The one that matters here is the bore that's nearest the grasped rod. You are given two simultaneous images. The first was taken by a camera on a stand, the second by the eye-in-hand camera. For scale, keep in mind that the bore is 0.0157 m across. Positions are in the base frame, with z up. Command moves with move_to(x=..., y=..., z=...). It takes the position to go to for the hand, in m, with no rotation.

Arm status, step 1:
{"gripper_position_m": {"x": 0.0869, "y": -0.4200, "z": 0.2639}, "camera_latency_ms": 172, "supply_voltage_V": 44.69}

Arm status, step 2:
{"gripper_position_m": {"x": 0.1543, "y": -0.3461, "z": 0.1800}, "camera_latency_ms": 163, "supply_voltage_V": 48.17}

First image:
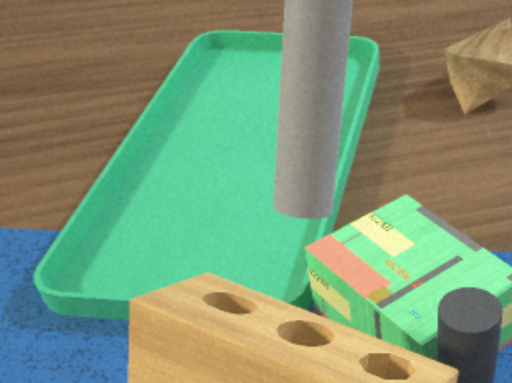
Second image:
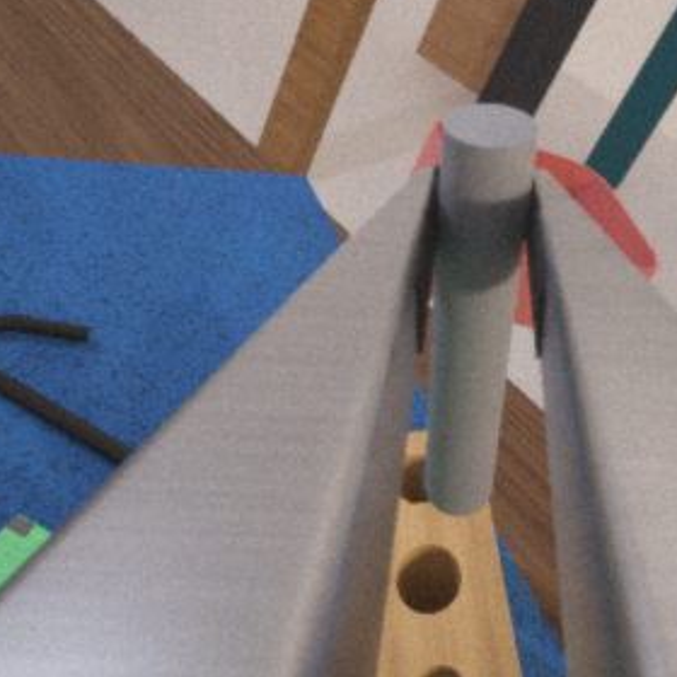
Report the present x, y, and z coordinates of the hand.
{"x": 0.1543, "y": -0.3461, "z": 0.1800}
